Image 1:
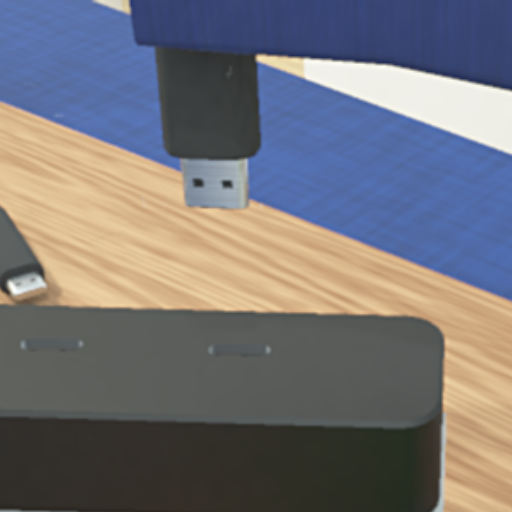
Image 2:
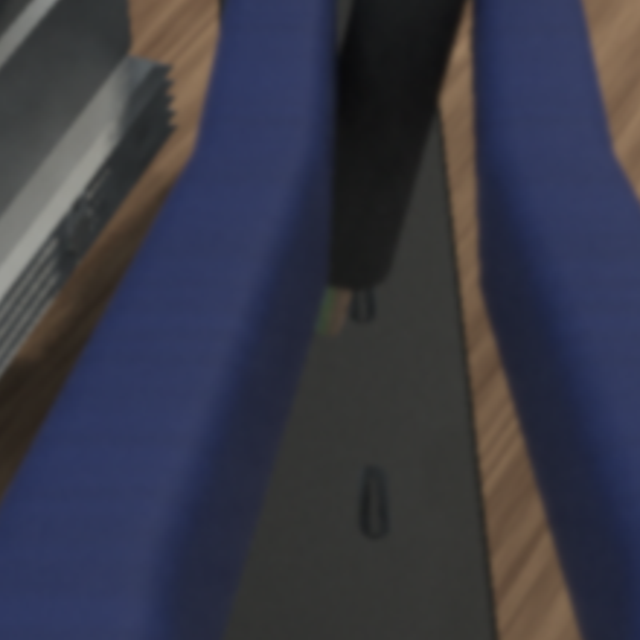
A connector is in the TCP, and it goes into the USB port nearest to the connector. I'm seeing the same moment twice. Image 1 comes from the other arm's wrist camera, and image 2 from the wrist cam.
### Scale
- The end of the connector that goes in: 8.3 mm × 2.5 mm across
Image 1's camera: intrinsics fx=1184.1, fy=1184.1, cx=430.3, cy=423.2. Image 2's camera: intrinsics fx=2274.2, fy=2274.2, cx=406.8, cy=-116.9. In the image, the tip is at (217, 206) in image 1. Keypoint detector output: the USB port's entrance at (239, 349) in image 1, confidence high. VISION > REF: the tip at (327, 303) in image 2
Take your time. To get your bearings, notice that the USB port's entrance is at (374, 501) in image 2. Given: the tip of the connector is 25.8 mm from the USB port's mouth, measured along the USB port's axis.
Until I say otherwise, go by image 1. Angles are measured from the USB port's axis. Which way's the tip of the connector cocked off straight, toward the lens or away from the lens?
Toward
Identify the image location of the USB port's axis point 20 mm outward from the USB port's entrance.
(225, 229)
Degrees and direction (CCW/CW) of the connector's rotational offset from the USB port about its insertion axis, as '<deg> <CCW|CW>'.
3 CW
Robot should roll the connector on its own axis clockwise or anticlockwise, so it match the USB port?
anticlockwise
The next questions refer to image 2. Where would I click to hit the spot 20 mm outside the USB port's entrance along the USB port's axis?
(373, 347)
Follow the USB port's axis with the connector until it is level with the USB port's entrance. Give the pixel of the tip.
(332, 504)
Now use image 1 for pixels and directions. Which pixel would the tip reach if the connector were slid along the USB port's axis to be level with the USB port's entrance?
(236, 366)
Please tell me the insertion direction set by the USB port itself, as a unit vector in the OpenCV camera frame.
[-0.01, 0.75, 0.66]
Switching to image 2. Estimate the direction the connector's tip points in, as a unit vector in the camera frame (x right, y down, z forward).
[-0.21, 0.81, 0.54]
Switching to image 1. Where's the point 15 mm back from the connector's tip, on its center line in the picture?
(208, 85)
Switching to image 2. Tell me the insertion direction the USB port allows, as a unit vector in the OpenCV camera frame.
[0.00, 0.82, 0.57]
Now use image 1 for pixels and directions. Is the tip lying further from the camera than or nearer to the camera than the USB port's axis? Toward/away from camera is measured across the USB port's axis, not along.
nearer
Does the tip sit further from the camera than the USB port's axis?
no
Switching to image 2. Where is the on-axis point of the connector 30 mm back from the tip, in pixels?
(400, 31)
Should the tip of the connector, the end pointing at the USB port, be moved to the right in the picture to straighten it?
Yes
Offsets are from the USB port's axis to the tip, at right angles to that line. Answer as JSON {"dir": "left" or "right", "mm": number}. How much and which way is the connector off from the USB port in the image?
{"dir": "left", "mm": 4}
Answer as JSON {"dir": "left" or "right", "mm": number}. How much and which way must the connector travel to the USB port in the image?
{"dir": "right", "mm": 4}
